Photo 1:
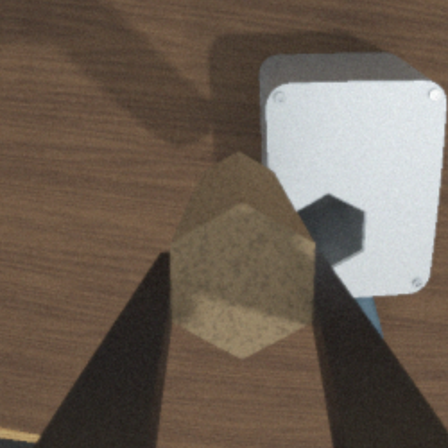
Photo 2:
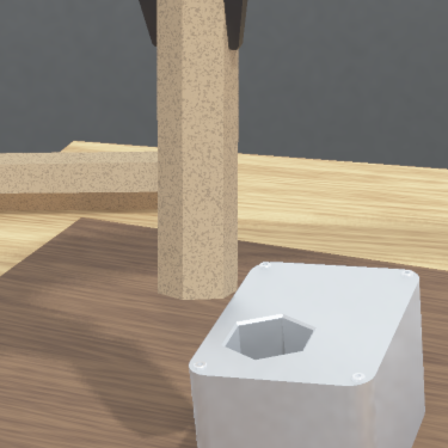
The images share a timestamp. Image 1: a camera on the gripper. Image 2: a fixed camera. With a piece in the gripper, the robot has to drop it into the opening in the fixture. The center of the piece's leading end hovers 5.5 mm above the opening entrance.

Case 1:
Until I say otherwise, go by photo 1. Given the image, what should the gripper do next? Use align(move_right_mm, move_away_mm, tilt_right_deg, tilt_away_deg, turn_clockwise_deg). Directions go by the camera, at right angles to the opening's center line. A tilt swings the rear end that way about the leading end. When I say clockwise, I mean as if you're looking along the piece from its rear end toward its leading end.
align(32.7, 28.7, -3, 14, -3)
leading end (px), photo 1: (238, 192)
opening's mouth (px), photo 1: (327, 233)
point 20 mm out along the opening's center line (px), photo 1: (334, 257)
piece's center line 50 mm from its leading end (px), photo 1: (239, 216)
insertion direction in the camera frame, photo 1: [0.00, -0.40, 0.91]
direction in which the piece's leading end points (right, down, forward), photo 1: [0.00, -0.16, 0.99]
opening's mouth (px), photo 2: (269, 336)
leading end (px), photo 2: (197, 291)
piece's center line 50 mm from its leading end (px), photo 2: (197, 170)
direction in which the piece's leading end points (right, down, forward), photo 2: [-0.01, 0.99, 0.16]
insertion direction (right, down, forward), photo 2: [0.06, 0.92, 0.39]
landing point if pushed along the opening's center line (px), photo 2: (199, 303)
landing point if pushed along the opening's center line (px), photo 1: (238, 186)
